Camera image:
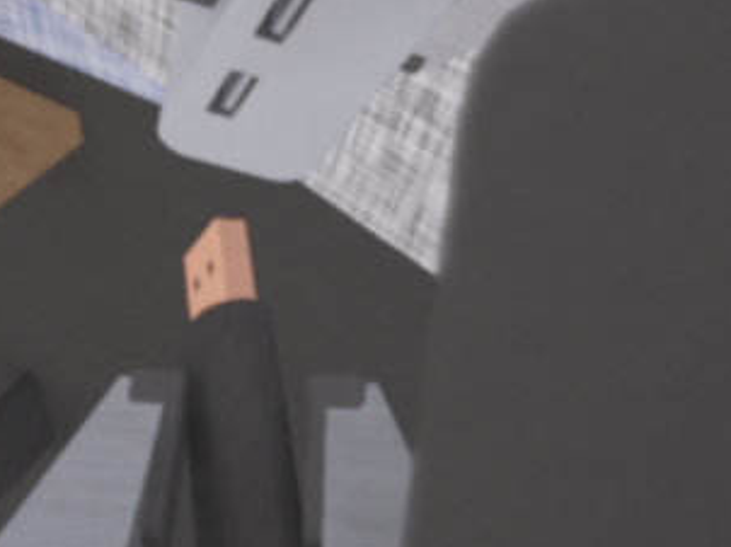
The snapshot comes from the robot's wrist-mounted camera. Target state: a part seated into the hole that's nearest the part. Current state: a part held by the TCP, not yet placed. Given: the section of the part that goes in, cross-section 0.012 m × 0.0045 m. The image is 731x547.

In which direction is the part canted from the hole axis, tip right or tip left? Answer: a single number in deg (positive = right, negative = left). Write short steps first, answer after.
Tip at [213, 238]
30 mm back along its center line: [241, 466]
If it were straight, that would be at [186, 464]
The difference has a component of 55.0 px right
At about 8.22 px/mm, that's 55.0 / 8.22 = 6.7 mm
Its back end leans asin(6.7 / 30) = 13° that way, so its tip points left
Answer: -13
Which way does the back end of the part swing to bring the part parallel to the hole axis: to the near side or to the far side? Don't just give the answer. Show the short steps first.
If it were straight, the part would be seen about 61° from end-on
It's seen about 65° from end-on
Its back end leans 65 - 61 = 4° to the far side, so its tip points to the near side
Answer: Near side
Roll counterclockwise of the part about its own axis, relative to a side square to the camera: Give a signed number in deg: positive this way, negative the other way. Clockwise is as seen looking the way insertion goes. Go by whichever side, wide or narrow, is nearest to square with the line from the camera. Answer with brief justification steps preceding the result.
Across its tip, its midline runs from [199, 238] to [228, 239]
Square to the camera, that would run from [198, 241] to [229, 236]
So it's rolled about 25° clockwise
Answer: -25
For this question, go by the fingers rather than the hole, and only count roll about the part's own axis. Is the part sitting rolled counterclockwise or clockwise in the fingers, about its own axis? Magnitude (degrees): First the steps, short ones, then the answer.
Across its tip, its midline runs from [199, 238] to [228, 239]
Square in the fingers, that would run from [198, 241] to [229, 235]
So it's rolled about 27° clockwise
Answer: Clockwise, 27°
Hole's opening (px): [231, 94]
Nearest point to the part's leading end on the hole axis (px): [214, 238]
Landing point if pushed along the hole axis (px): [231, 94]
